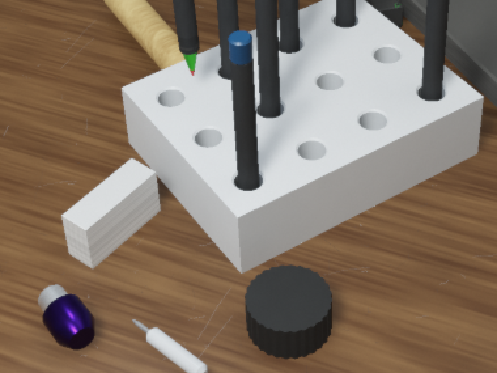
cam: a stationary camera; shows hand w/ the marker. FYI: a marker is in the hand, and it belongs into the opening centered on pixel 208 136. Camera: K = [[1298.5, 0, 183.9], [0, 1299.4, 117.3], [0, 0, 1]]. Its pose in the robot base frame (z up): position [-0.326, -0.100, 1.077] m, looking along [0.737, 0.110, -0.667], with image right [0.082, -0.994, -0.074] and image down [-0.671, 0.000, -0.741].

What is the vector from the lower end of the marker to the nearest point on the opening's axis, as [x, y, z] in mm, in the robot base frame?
[-35.6, -10.1, 0.0]
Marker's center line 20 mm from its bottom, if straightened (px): (190, 46)
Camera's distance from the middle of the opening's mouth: 68.5 cm
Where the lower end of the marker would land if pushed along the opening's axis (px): (194, 92)

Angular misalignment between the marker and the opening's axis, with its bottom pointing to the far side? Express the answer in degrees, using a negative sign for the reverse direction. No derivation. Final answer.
+4
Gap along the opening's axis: 12 mm

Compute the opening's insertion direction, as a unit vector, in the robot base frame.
[0.00, 0.00, -1.00]
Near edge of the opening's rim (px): (209, 146)

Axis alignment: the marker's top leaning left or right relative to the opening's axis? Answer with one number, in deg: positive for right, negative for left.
-1

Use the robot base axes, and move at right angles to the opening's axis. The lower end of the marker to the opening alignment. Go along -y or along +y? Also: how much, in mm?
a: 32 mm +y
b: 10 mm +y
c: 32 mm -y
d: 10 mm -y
d

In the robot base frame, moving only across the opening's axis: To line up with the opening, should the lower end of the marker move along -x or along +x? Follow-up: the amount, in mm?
36 mm -x

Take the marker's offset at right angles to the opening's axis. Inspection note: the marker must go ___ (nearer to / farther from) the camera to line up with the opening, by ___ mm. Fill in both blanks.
Nearer to, 37 mm

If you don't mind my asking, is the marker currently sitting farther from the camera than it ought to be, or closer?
farther
